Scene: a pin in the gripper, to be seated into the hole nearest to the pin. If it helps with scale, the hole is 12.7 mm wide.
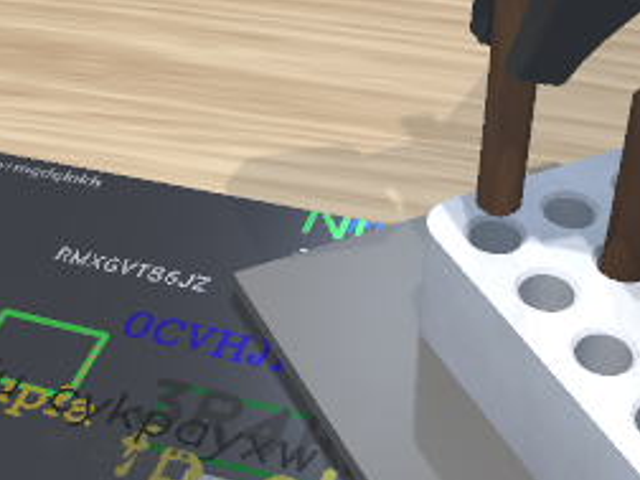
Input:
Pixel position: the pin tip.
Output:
(498, 205)

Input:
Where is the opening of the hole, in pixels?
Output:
(495, 233)

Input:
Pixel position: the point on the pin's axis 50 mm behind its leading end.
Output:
(520, 10)

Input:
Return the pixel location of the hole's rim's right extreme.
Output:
(522, 236)

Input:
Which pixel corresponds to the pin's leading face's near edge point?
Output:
(496, 216)

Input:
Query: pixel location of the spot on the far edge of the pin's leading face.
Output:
(499, 194)

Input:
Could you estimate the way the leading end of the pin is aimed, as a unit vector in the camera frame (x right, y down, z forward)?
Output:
[-0.02, 0.77, 0.64]

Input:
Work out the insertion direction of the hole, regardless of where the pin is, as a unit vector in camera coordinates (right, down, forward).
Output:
[-0.02, 0.77, 0.64]

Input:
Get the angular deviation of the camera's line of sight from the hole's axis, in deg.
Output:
52 degrees

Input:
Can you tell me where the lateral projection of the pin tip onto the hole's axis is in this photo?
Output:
(498, 204)

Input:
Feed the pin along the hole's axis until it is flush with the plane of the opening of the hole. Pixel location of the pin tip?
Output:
(494, 233)

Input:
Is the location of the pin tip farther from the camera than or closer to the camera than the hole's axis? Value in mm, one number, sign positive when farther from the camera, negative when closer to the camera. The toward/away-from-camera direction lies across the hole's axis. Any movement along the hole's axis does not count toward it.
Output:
0
